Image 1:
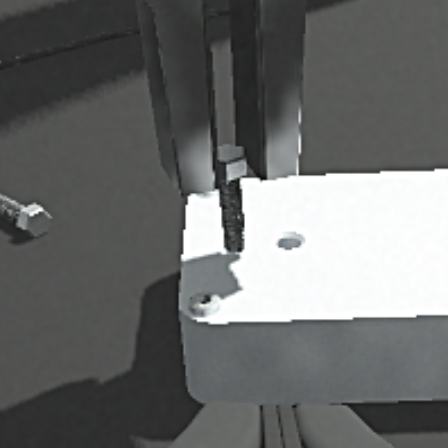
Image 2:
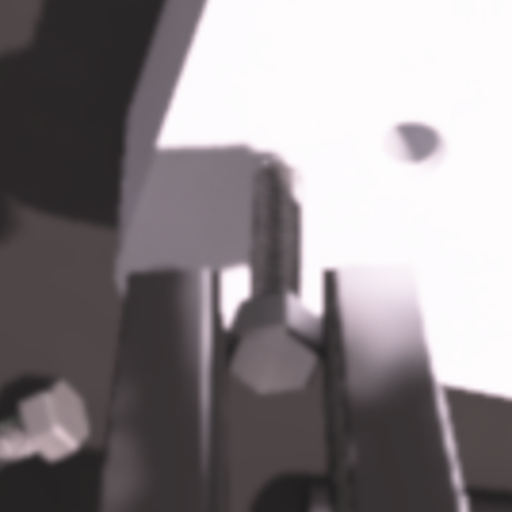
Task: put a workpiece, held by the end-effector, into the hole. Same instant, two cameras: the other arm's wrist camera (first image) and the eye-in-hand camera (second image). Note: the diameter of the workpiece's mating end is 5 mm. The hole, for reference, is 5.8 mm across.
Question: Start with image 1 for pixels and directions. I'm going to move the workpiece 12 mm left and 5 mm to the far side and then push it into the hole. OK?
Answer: Not yet. That move goes the wrong way. Tilt the workpiece's back end 2.1° right, pivoting on its tip. Shift the workpiece 12 mm right and 5 mm to the far side. Then slide it straight in.
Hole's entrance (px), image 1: (288, 240)
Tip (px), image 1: (235, 247)
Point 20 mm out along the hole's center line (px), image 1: (287, 158)
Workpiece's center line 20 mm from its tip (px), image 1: (227, 165)
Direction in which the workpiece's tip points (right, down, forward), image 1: [0.09, 0.79, 0.61]
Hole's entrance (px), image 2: (409, 149)
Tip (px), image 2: (278, 176)
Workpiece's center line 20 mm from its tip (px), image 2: (273, 338)
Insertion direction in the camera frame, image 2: [0.00, -0.53, 0.85]
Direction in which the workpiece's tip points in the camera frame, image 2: [0.03, -0.52, 0.85]
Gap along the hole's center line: 2 mm
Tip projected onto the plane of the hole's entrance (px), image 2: (278, 163)
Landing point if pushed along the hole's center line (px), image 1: (236, 255)
